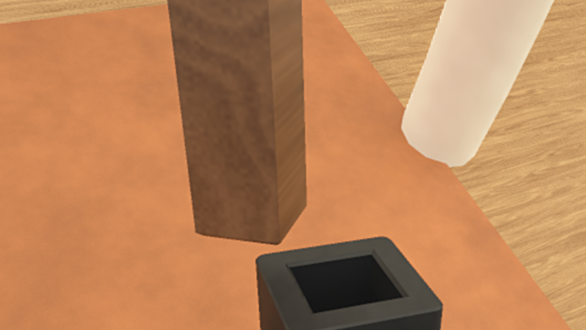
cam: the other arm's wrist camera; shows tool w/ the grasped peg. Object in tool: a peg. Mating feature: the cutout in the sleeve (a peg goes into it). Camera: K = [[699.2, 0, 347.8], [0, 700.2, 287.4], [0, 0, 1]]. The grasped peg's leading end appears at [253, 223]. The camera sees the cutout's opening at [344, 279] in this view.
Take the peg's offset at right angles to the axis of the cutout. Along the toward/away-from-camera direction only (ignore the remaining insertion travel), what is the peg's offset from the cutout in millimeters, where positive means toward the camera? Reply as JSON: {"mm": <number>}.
{"mm": -5.8}
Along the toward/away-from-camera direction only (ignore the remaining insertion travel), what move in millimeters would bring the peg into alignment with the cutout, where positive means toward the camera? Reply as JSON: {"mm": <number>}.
{"mm": 5.8}
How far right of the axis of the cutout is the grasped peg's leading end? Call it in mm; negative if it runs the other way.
-15.6
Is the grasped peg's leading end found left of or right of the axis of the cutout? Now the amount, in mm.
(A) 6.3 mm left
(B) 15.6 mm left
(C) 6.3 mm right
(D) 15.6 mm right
B
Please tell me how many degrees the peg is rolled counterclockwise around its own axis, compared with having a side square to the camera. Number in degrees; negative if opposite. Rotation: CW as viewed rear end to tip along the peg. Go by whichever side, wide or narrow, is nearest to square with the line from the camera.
-22
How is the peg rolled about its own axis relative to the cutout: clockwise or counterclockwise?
Clockwise
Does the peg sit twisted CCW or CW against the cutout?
It sits twisted 33° CW.
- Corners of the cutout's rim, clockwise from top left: [289, 264], [371, 251], [404, 295], [313, 311]
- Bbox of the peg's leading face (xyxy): [203, 203, 300, 245]
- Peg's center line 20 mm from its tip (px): [245, 111]
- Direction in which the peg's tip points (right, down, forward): [-0.01, 0.85, 0.53]
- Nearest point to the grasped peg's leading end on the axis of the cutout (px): [345, 236]
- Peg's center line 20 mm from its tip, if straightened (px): [246, 111]
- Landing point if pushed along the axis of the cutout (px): [256, 265]
